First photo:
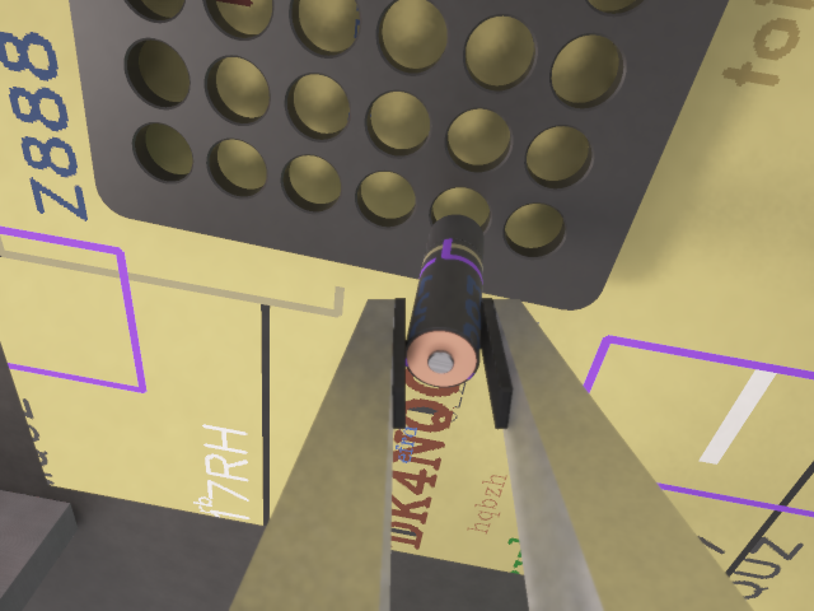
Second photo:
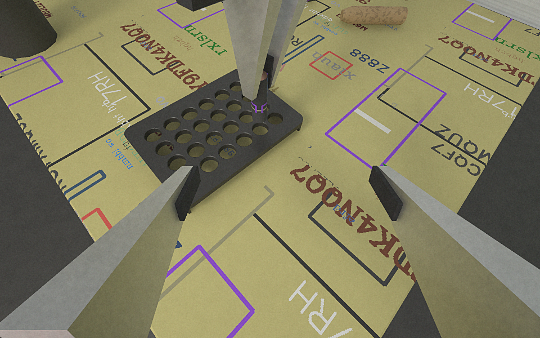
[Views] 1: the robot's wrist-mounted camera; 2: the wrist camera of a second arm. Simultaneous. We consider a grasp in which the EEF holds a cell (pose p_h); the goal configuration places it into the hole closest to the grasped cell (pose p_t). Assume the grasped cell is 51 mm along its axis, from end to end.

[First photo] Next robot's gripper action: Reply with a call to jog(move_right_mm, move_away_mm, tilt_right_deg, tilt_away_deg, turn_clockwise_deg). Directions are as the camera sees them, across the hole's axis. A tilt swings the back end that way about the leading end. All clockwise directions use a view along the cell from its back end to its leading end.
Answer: jog(0.5, 0.7, 1, 0, 0)
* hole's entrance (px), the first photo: (460, 216)
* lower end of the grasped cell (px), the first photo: (456, 239)
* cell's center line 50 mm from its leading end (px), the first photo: (441, 359)
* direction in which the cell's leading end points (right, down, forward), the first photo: [0.13, -0.54, 0.83]
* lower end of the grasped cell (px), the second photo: (259, 117)
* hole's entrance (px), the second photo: (260, 128)
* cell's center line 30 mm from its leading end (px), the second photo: (259, 94)
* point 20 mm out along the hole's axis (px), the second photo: (260, 114)
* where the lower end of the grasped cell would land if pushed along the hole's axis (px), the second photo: (259, 128)
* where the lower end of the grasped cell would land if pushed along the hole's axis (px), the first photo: (458, 214)
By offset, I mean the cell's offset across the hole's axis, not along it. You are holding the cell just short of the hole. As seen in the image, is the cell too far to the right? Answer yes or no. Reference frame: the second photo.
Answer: No
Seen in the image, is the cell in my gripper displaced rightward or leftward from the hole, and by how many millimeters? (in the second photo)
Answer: Leftward, 1 mm
